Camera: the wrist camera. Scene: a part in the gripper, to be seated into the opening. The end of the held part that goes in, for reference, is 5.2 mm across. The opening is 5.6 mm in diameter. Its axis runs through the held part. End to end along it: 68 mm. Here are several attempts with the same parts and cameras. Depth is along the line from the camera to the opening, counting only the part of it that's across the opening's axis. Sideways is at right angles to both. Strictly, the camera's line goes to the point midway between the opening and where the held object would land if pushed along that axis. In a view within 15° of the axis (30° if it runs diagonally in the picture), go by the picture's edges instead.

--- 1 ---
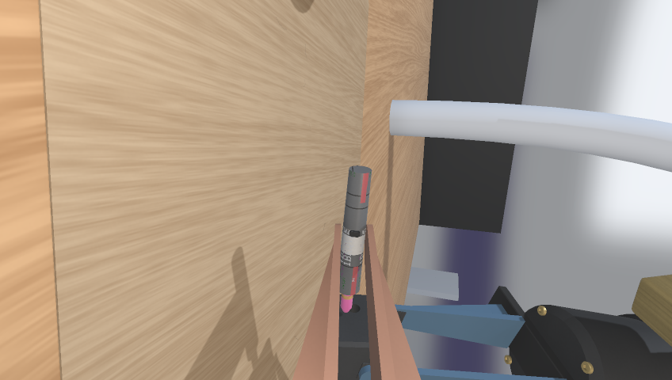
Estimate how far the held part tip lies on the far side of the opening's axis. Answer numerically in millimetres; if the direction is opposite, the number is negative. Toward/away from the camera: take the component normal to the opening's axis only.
-4
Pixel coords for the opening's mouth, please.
(354, 308)
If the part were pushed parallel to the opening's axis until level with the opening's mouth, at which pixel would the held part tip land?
(345, 314)

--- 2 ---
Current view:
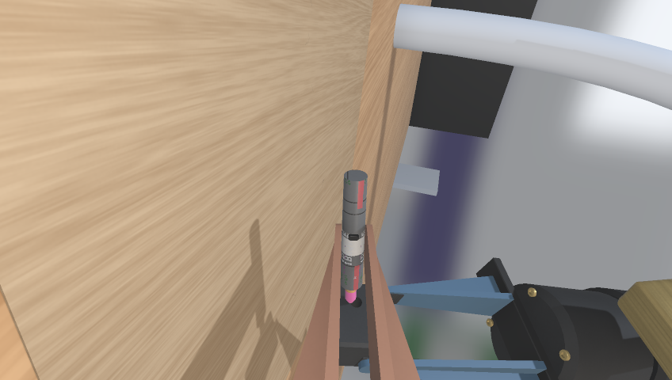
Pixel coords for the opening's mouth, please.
(356, 302)
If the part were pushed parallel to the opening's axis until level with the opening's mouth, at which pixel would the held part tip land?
(350, 301)

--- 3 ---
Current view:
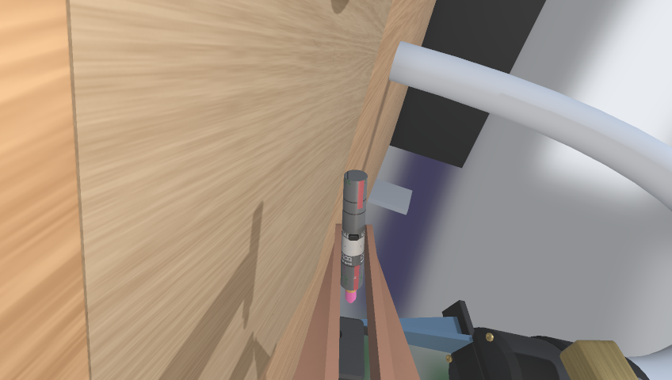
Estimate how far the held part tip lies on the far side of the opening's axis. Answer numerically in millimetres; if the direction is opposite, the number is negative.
3
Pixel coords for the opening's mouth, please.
(336, 333)
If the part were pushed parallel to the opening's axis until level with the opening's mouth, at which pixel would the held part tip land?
(337, 328)

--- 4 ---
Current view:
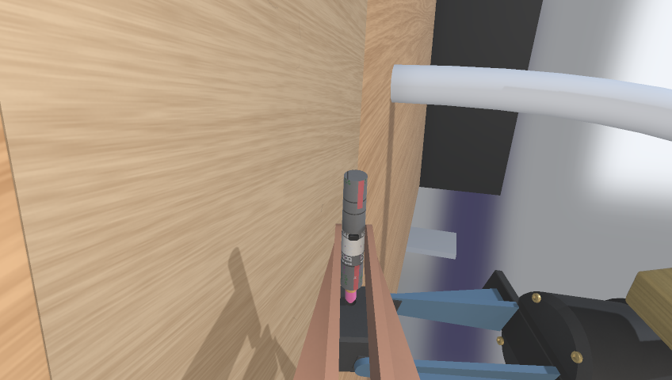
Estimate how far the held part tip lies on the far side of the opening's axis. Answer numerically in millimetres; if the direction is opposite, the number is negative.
0
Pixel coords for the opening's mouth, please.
(350, 301)
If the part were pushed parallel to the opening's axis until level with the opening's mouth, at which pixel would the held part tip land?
(350, 301)

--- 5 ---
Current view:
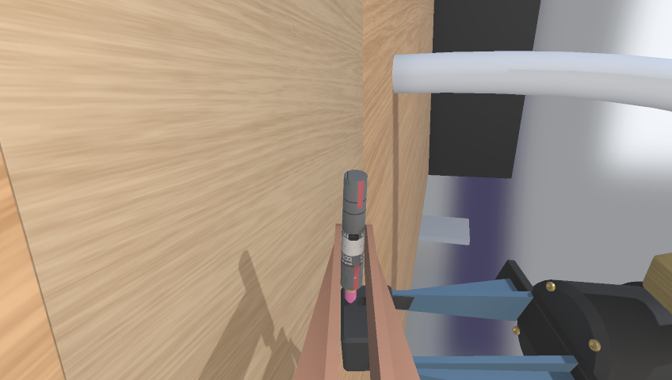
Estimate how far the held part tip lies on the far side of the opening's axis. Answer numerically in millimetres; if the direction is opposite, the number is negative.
0
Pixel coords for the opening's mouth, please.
(361, 301)
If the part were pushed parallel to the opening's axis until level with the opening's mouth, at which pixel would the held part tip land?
(350, 302)

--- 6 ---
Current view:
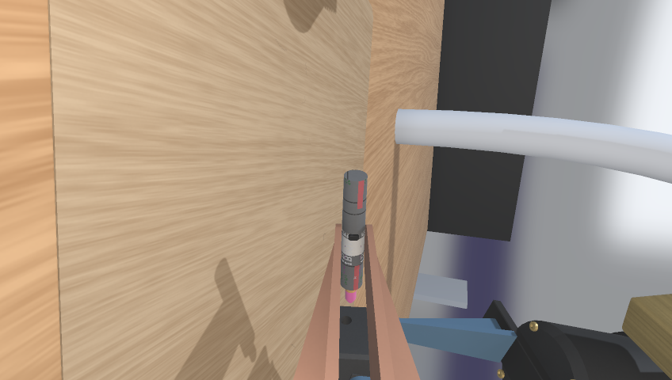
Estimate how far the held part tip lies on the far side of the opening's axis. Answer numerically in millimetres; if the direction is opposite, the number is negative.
1
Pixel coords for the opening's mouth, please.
(346, 320)
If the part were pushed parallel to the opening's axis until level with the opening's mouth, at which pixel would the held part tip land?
(349, 318)

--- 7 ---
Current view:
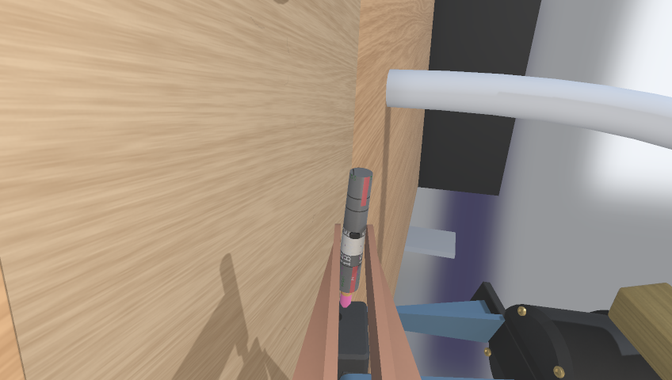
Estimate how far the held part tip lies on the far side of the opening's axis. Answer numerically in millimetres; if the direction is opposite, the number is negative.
-1
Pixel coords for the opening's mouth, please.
(336, 316)
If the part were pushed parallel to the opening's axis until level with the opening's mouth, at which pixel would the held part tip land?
(344, 318)

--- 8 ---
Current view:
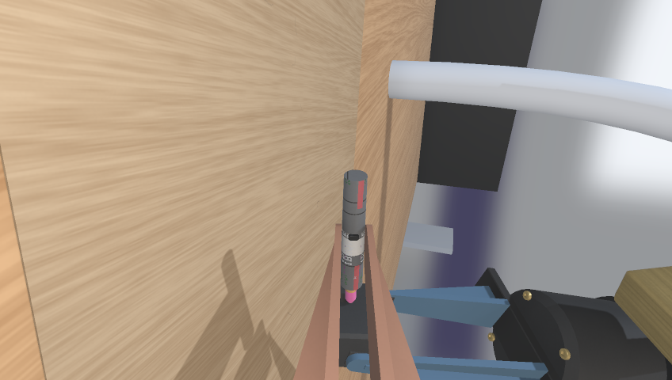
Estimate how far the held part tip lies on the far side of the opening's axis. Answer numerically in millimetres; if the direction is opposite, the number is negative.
-2
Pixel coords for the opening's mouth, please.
(343, 297)
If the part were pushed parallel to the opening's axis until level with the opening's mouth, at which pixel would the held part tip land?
(350, 301)
